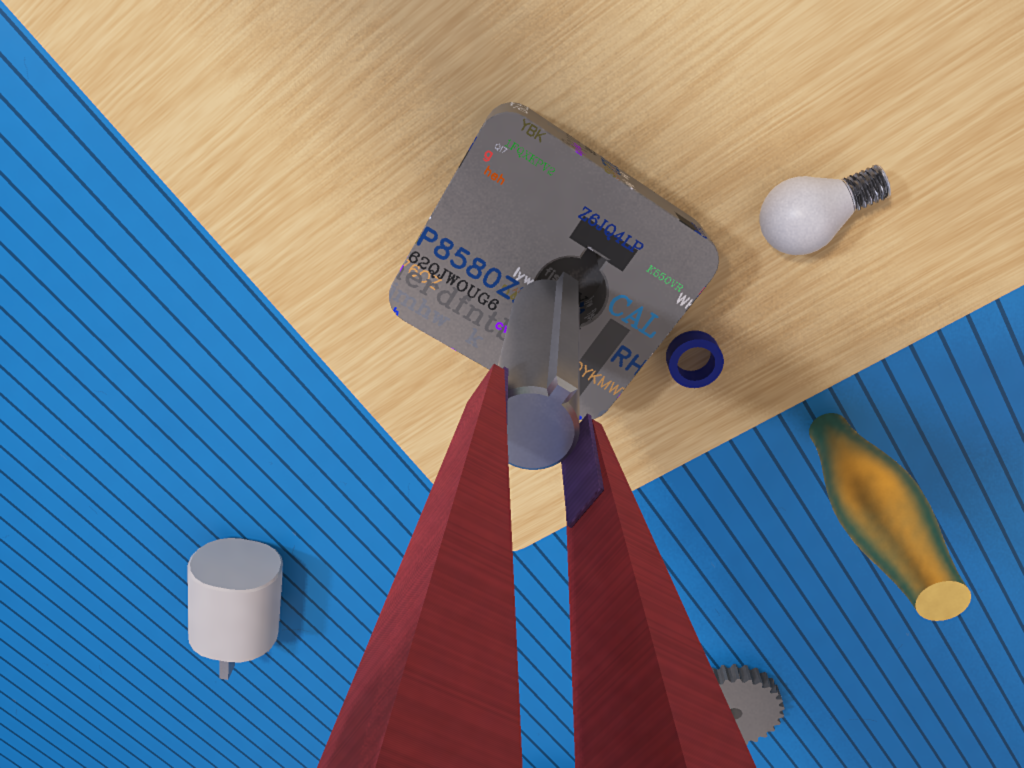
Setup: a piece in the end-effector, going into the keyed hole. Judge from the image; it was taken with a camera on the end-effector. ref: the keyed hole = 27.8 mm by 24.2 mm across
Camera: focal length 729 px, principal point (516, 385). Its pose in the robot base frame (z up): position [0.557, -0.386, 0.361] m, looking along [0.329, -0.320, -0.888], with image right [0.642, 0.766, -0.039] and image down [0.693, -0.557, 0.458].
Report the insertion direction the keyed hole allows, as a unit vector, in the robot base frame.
[0.00, 0.00, -1.00]
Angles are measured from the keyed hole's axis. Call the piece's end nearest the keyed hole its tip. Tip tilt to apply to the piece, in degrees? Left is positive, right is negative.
+2°
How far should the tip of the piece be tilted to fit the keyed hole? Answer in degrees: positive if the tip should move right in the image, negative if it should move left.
-2°
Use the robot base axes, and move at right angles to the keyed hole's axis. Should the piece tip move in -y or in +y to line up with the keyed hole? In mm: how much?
+y, 9.8 mm
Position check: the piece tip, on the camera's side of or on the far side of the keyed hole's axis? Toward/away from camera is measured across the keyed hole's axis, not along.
Far side
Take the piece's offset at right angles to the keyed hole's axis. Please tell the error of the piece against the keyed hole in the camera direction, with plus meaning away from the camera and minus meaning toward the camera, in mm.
+5.2 mm
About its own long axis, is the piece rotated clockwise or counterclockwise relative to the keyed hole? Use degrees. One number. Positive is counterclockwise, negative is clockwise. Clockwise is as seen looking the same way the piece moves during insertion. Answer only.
-1
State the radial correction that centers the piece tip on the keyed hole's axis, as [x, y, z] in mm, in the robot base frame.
[0.8, 9.8, 0.0]
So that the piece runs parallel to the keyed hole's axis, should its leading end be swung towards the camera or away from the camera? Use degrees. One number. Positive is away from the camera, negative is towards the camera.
-1
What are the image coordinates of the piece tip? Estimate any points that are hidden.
(545, 310)
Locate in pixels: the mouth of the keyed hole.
(570, 293)
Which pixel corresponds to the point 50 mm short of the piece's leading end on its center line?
(538, 373)
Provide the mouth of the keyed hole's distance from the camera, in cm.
24.5 cm
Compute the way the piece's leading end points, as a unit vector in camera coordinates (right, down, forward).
[0.08, -0.44, 0.90]
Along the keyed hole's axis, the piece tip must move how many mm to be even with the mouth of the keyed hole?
1.8 mm
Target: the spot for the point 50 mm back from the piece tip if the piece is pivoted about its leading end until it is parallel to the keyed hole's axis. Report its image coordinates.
(545, 377)
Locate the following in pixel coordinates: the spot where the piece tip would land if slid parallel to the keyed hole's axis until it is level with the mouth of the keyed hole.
(545, 308)
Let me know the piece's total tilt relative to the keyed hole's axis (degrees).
3°
